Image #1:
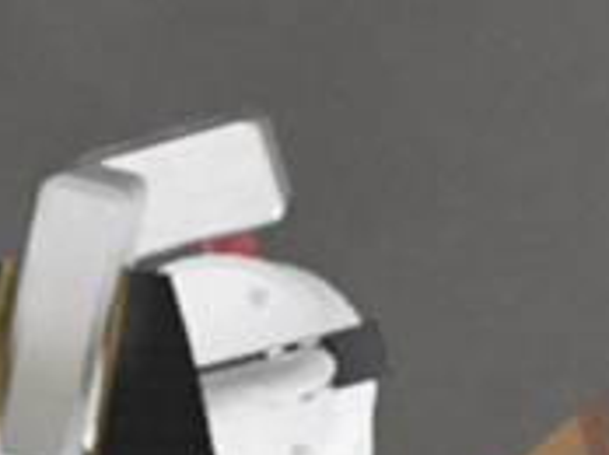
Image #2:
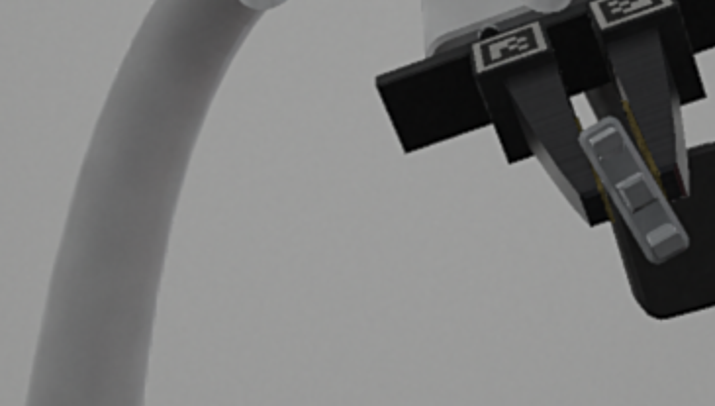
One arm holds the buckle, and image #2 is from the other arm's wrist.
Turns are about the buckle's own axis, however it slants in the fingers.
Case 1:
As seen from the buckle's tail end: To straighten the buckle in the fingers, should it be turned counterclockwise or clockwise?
counterclockwise
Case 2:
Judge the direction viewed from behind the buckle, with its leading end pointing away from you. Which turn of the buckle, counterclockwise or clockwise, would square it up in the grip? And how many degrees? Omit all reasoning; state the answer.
11 degrees counterclockwise
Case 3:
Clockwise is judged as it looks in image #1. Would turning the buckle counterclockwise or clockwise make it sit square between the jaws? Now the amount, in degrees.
11 degrees counterclockwise
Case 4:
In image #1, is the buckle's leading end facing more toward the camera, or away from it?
away
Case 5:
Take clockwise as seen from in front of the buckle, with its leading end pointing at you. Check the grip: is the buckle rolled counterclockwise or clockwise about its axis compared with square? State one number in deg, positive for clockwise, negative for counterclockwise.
-11
